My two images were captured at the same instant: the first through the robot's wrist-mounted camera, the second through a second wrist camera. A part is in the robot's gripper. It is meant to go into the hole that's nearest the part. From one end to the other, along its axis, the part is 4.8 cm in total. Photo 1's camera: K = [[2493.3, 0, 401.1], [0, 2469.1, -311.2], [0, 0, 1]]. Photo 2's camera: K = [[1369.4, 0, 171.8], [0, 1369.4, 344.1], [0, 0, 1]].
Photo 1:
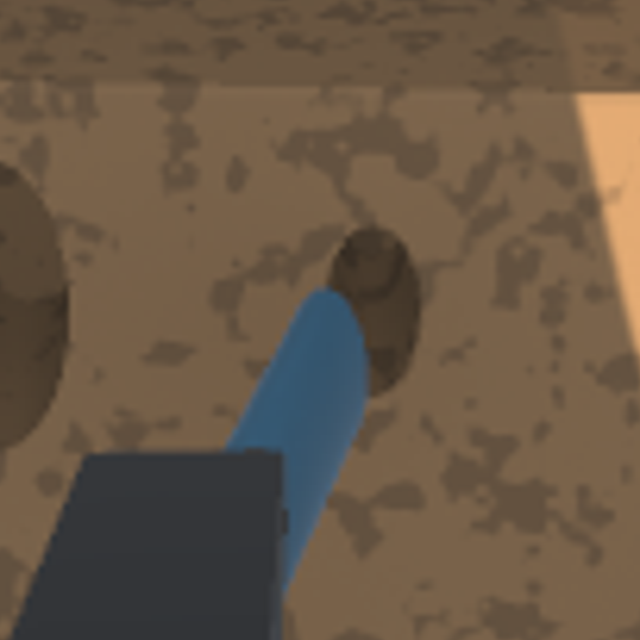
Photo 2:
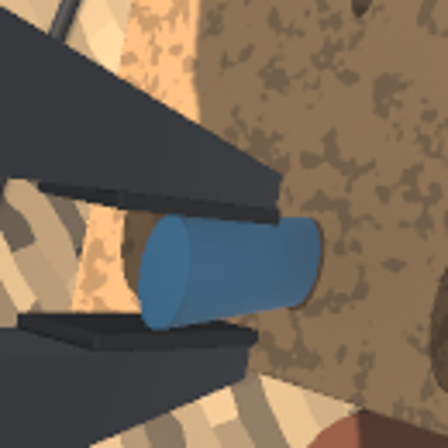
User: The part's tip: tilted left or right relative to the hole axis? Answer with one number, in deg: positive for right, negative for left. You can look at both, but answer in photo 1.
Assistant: 13
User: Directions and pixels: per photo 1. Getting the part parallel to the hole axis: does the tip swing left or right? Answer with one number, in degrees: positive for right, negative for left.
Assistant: -13
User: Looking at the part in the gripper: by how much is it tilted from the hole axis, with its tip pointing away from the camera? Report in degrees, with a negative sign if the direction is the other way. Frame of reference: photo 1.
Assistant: 0
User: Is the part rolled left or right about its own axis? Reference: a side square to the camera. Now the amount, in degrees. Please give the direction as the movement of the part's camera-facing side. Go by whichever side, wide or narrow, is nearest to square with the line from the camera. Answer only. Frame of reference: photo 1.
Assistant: 24 degrees left
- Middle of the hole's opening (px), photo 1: (371, 314)
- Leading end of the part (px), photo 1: (327, 370)
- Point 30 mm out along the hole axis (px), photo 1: (367, 572)
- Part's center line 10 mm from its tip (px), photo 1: (289, 449)
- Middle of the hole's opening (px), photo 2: (300, 264)
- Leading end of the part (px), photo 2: (299, 261)
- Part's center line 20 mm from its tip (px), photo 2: (251, 265)
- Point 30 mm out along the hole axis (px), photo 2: (182, 258)
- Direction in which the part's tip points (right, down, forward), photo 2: [0.38, -0.08, 0.92]
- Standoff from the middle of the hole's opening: 5.9 mm
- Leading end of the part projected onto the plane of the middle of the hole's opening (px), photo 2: (319, 262)
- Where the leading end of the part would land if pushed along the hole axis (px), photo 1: (329, 326)
